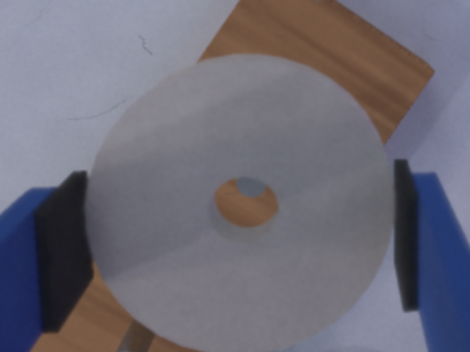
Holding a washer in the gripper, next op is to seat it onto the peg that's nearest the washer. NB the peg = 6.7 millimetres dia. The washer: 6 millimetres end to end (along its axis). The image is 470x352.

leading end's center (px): x=248, y=195
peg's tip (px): x=251, y=183
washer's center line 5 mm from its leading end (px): x=244, y=208
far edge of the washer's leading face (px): x=205, y=328
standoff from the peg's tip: 56.0 mm
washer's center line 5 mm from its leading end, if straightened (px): x=244, y=207

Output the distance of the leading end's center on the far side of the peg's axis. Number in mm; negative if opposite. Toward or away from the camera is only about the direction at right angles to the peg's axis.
-17.1

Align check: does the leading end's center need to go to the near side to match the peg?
no

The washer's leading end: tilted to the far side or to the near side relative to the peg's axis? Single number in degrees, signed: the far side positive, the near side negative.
-0.4
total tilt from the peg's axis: 0.4°
